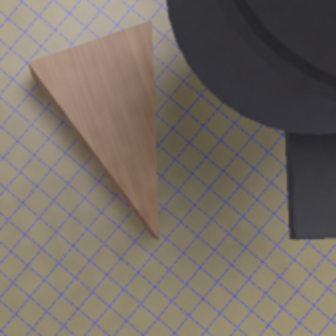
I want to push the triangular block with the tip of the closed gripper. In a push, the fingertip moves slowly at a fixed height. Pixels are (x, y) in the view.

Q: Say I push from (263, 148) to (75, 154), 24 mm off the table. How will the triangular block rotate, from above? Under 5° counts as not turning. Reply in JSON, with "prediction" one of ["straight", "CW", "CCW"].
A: {"prediction": "CW"}
